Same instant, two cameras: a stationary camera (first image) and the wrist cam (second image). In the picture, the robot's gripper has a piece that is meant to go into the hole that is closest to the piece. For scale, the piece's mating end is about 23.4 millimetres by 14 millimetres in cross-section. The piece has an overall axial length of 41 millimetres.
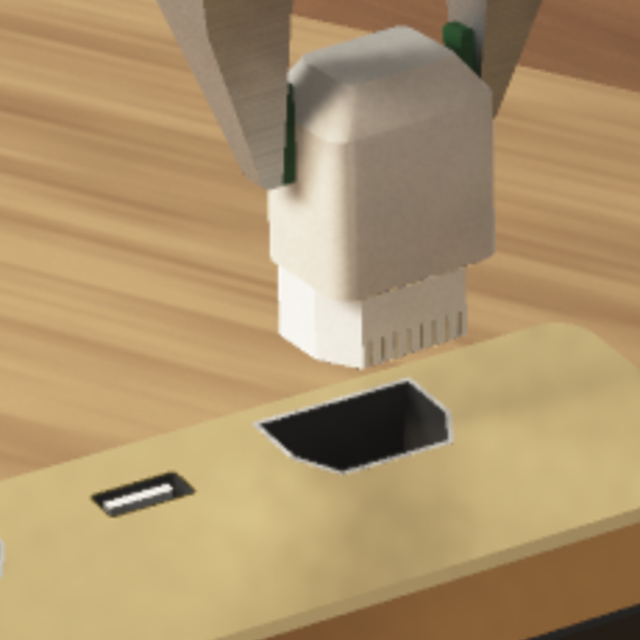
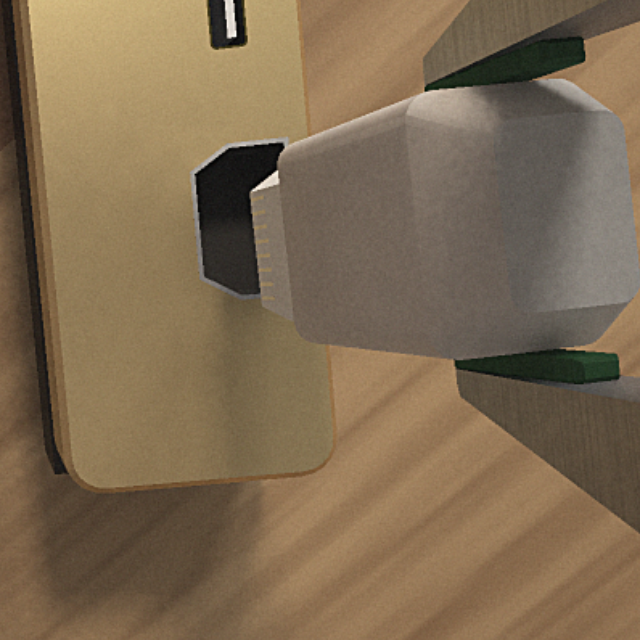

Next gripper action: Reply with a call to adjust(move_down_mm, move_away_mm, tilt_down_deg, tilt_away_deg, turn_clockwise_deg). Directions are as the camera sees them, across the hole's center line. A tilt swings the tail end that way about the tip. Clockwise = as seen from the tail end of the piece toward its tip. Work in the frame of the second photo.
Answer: adjust(-4.5, -3.2, 2, -6, 0)

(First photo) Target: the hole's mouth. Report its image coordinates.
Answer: (364, 429)

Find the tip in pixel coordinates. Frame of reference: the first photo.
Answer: (384, 332)

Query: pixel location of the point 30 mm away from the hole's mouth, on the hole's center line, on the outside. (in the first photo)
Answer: (378, 235)

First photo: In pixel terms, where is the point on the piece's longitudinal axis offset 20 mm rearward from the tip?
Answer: (380, 198)

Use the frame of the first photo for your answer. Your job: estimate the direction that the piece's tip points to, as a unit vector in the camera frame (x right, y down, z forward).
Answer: [0.11, 0.92, 0.38]

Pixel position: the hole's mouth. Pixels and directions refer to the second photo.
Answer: (244, 220)

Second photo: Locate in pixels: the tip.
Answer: (302, 244)

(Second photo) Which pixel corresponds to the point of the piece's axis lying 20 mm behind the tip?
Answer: (399, 232)

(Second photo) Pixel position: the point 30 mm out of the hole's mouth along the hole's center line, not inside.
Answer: (342, 205)

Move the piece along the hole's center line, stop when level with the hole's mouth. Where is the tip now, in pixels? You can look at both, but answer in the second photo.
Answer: (267, 246)

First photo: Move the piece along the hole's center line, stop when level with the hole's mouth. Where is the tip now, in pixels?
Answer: (378, 409)
